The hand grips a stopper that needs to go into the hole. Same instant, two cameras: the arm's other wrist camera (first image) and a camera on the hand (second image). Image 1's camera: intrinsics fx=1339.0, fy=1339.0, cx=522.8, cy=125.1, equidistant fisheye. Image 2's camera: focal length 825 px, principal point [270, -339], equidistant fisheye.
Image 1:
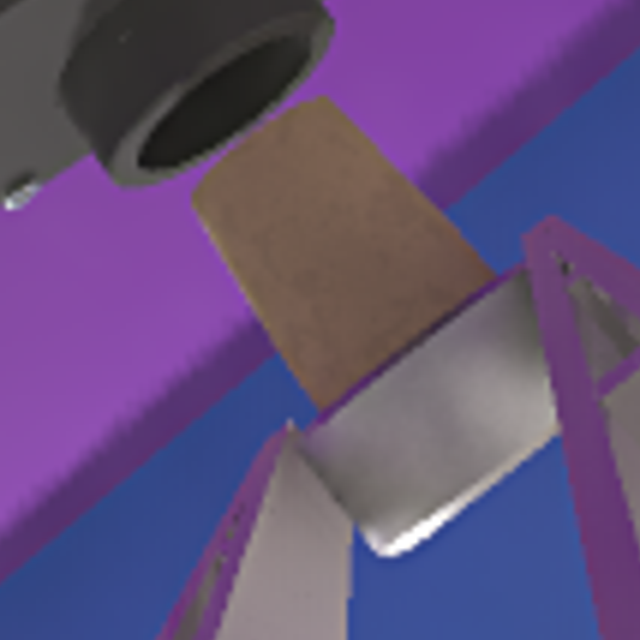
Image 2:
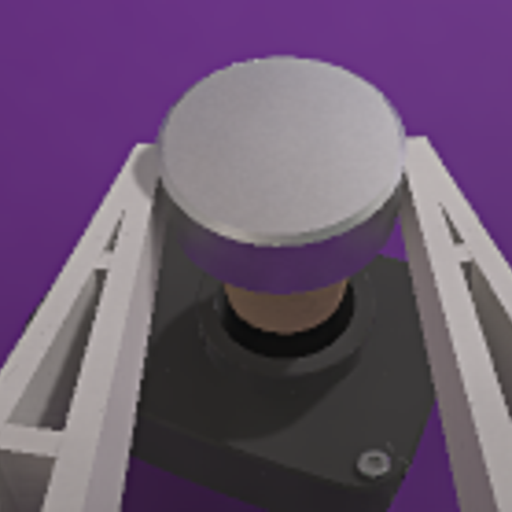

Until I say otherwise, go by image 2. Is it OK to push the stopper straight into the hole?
Yes. It's lined up and straight, so guide it straight in.
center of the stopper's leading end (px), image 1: [261, 153]
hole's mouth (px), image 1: [226, 104]
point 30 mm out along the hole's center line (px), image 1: [400, 335]
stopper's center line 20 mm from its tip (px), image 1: [379, 307]
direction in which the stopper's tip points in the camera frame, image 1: [-0.62, -0.77, 0.14]
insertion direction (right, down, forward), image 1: [-0.62, -0.77, 0.15]
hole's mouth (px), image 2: [285, 301]
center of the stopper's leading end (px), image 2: [285, 284]
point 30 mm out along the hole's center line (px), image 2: [283, 210]
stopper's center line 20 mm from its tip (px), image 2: [283, 221]
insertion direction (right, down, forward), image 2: [0.02, 0.94, 0.33]
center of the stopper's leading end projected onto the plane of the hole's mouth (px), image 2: [285, 300]
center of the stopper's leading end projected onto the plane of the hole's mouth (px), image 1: [226, 104]
